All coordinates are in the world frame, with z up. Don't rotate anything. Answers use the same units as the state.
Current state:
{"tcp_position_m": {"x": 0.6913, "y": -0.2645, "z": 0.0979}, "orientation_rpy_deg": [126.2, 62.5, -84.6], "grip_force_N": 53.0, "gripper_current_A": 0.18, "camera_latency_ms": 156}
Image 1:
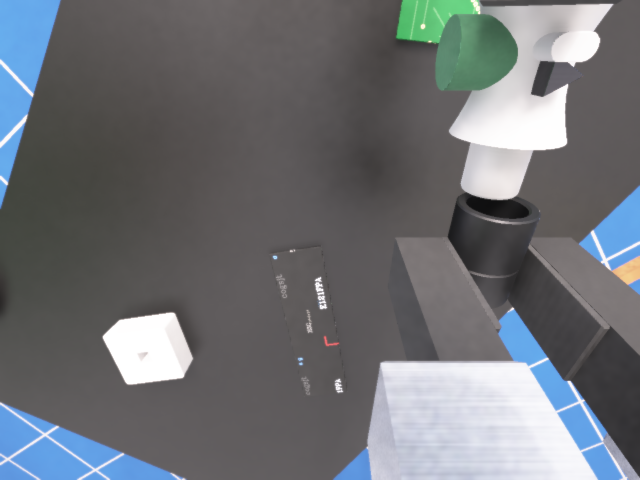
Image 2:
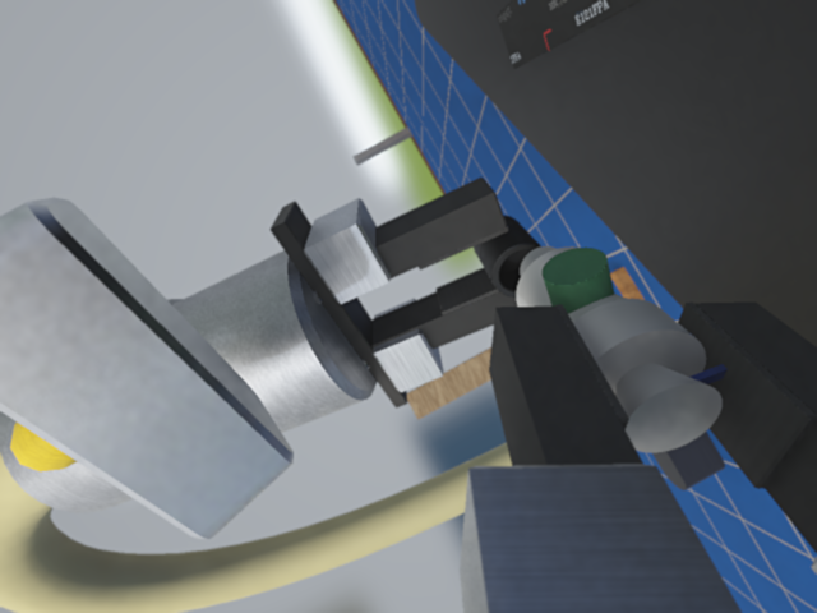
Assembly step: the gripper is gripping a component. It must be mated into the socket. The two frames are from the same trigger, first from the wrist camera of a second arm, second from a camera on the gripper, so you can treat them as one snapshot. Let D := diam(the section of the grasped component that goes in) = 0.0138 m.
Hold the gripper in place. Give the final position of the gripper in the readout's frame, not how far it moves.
{"x": 0.6913, "y": -0.2645, "z": 0.0979}
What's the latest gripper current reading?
0.18 A
